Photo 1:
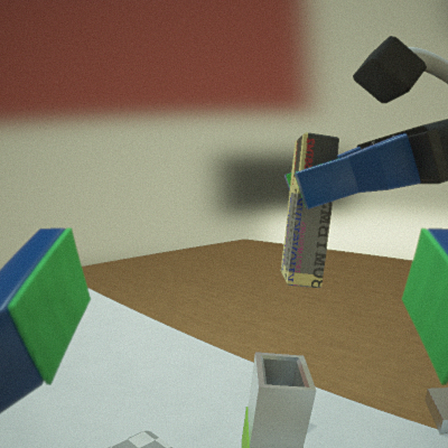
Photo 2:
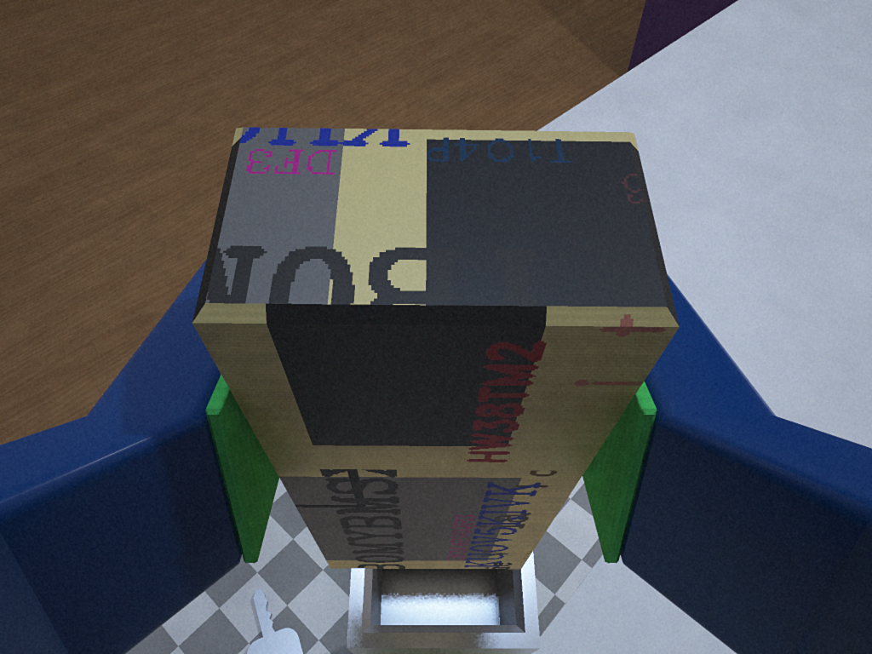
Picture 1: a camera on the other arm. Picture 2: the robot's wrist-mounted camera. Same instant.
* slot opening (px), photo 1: (283, 370)
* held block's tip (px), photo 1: (299, 280)
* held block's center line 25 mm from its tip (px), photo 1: (305, 237)
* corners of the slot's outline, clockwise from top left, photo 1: (263, 356), (297, 358), (305, 385), (267, 383)
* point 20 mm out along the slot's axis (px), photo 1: (288, 341)
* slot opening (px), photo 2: (443, 575)
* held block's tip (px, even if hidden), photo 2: (426, 515)
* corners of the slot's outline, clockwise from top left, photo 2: (373, 530), (511, 530), (516, 624), (369, 624)
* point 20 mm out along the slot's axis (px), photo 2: (444, 560)
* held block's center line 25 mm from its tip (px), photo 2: (427, 469)
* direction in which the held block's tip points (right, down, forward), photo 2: [-0.02, 0.52, 0.86]
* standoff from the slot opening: 61.3 mm
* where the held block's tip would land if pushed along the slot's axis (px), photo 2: (426, 576)
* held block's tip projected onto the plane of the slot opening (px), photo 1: (284, 373)
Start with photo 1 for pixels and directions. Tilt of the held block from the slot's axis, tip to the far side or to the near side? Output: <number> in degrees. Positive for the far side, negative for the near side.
0
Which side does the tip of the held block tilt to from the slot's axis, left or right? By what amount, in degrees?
1° right
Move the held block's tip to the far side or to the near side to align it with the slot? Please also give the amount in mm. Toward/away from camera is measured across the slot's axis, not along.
4.3 mm to the far side
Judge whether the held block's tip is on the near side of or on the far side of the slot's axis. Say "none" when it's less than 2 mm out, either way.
near side
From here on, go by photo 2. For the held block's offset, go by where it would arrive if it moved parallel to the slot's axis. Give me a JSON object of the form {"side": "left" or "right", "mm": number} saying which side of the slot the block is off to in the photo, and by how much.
{"side": "left", "mm": 4.4}
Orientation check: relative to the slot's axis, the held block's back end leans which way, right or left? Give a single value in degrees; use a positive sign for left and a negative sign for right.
-1
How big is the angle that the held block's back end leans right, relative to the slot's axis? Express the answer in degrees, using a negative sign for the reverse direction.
1
